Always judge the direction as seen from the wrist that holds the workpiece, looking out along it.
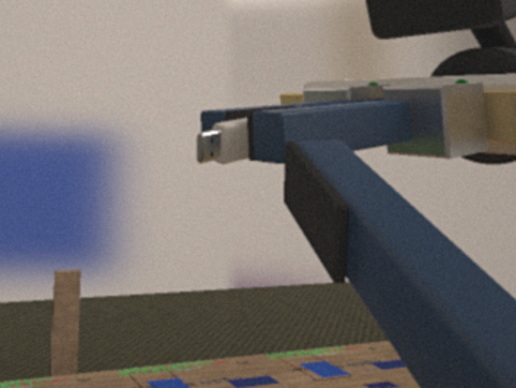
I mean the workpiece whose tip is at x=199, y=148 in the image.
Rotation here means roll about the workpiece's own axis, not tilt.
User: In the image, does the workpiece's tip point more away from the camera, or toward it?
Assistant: toward
